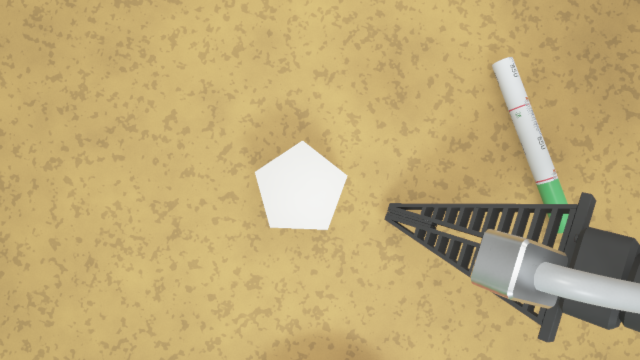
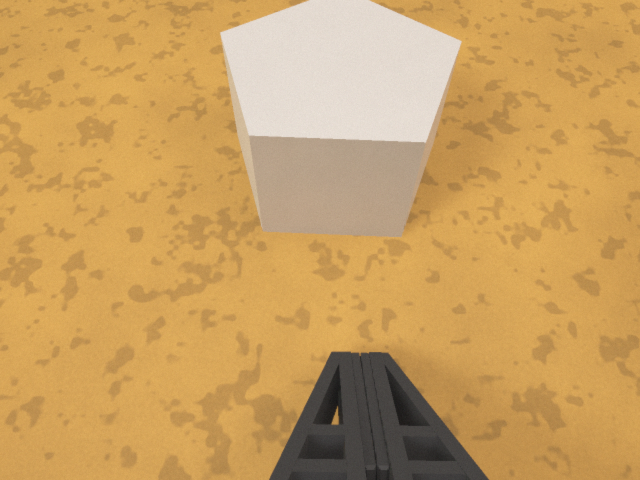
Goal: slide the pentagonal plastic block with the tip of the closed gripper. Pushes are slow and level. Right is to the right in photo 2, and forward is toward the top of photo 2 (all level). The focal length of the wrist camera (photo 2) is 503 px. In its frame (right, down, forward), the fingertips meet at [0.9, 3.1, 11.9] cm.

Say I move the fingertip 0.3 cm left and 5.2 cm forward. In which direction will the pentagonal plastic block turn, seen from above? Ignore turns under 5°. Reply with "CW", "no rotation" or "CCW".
no rotation

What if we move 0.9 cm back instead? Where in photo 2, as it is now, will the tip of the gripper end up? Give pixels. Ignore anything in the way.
[360, 409]

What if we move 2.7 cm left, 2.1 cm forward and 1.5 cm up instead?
[245, 262]
